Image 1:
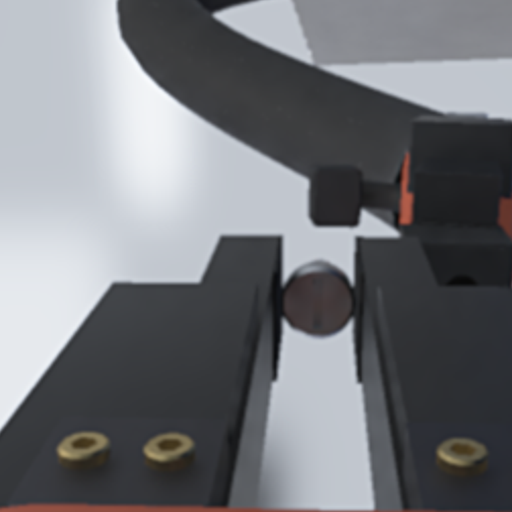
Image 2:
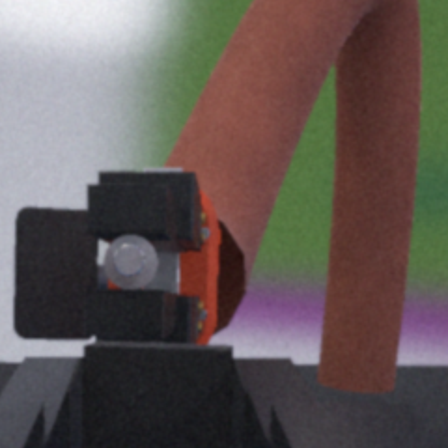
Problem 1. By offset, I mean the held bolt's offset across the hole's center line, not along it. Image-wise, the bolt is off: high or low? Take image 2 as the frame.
High
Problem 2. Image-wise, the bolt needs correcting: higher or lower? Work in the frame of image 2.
Lower
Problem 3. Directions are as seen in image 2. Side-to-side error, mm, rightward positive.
-4.0 mm
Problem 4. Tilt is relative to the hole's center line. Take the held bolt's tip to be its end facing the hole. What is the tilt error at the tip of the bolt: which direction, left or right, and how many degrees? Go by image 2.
Right, 7°
